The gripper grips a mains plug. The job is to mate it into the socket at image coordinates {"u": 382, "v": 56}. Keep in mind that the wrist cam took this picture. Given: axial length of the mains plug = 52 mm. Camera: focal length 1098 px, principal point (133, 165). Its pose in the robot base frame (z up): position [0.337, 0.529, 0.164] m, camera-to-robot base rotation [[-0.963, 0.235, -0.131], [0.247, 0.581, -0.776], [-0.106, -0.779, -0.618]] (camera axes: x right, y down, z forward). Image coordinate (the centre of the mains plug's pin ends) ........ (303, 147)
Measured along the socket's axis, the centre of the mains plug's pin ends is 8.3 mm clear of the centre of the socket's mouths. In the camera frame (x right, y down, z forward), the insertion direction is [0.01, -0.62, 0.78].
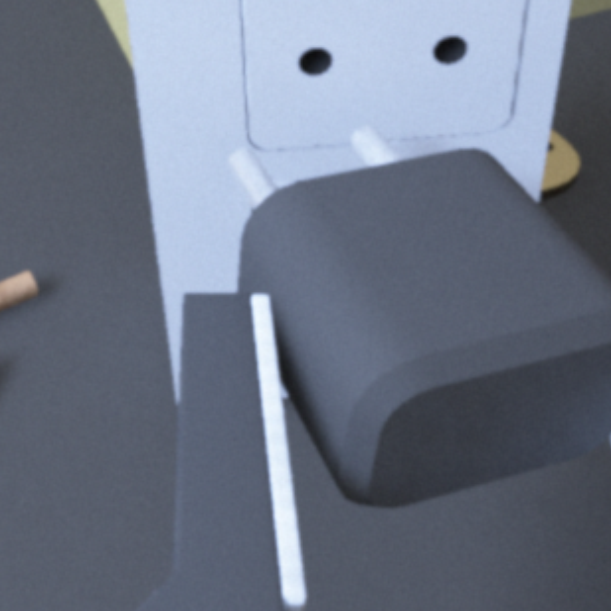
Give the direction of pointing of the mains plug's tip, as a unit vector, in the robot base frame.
[0.05, -1.00, 0.01]
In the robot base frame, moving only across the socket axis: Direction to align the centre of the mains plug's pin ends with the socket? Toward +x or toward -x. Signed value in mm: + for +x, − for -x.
-11.9
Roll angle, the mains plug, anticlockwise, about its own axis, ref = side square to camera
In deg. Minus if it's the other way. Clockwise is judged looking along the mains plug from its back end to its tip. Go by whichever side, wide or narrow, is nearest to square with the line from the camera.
-33
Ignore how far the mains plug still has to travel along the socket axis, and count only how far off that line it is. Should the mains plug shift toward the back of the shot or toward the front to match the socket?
Toward the front
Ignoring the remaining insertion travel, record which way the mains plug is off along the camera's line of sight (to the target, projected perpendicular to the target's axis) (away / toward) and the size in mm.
Away, 6.1 mm
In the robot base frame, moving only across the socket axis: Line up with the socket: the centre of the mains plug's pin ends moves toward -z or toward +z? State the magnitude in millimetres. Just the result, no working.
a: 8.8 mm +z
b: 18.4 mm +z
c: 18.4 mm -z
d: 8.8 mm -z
a
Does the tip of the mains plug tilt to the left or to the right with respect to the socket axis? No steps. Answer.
left
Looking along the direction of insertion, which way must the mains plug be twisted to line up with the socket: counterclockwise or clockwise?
counterclockwise
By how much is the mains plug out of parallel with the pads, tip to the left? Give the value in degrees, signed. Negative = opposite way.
17
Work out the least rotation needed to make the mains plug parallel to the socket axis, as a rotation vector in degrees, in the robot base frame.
[1, 0, -17]
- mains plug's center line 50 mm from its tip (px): (494, 409)
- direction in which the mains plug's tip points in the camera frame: [-0.29, -0.58, 0.76]
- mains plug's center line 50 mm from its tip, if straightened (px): (357, 432)
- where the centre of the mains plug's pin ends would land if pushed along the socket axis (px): (296, 112)
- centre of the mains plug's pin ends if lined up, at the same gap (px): (392, 89)
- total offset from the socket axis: 15.1 mm
